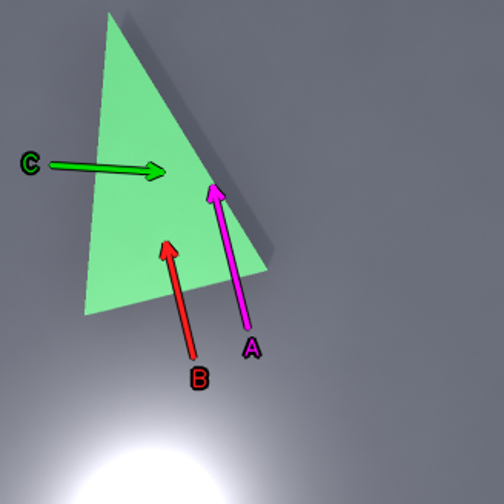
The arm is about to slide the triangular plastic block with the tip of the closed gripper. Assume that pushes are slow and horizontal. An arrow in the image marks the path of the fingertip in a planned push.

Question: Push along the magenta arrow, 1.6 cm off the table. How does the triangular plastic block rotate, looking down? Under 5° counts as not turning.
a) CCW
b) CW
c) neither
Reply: a
